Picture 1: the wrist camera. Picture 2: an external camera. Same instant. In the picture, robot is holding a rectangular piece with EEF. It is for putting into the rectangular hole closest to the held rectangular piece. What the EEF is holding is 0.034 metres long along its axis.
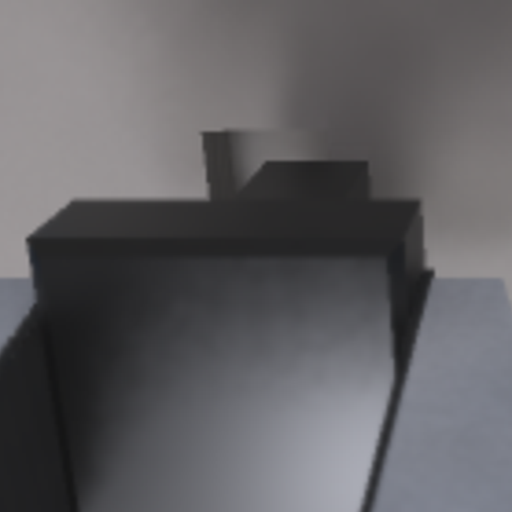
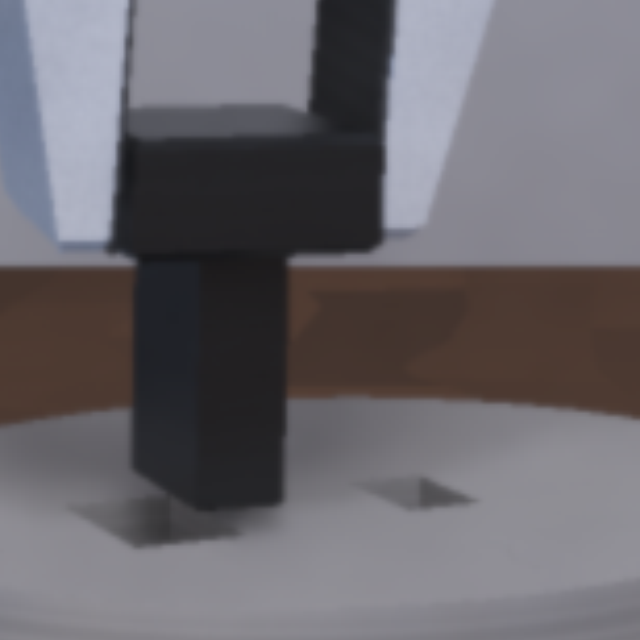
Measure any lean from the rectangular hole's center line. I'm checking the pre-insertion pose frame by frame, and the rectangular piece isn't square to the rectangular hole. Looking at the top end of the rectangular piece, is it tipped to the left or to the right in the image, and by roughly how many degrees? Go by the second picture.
To the right, about 2°

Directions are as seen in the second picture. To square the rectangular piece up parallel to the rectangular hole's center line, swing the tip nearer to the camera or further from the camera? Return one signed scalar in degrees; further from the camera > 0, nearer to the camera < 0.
-1

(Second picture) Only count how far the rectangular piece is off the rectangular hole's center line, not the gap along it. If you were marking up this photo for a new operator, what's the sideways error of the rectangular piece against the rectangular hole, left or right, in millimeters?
Right, 4.9 mm

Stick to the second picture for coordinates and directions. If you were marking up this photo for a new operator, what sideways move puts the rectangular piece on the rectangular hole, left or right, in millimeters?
Left, 4.9 mm
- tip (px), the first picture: (325, 257)
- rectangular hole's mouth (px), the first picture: (275, 239)
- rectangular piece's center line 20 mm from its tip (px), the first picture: (275, 341)
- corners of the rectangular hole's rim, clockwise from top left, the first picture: (201, 130), (326, 129), (345, 342), (226, 343)
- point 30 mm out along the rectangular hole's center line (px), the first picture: (166, 357)
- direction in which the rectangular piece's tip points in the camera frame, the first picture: [0.00, -0.39, 0.92]
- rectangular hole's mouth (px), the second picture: (153, 520)
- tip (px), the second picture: (205, 488)
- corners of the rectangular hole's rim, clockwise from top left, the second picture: (62, 506), (169, 495), (247, 536), (135, 548)
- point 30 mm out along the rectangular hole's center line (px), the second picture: (145, 192)
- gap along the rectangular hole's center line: 2.6 mm
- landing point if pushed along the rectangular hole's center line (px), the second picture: (206, 517)
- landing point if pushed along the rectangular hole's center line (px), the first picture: (332, 248)
